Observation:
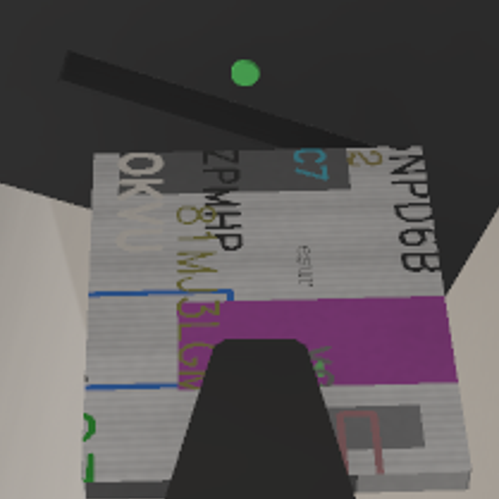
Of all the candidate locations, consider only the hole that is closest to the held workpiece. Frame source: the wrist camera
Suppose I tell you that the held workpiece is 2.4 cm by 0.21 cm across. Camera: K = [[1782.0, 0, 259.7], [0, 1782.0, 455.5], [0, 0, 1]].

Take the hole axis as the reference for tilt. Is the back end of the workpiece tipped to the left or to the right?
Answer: right
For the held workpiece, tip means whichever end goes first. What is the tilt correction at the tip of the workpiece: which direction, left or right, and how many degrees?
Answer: Right, 4°
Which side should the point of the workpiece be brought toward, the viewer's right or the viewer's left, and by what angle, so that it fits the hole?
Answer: The viewer's right, 4°
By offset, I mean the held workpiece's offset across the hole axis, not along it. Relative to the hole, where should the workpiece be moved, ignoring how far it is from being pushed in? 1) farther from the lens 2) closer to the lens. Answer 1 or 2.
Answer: 2
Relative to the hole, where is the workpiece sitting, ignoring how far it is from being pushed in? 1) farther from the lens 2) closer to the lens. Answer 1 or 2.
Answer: 1
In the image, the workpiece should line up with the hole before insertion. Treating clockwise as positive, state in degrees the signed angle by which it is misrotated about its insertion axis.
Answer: -20°
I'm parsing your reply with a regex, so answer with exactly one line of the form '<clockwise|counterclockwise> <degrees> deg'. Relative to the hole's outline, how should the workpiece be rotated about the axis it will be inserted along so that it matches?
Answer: clockwise 20 deg
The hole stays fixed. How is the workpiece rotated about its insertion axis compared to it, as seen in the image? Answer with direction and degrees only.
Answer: counterclockwise 20 degrees
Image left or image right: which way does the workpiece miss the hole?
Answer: Image right
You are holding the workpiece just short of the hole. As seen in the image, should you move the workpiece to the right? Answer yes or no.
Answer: No
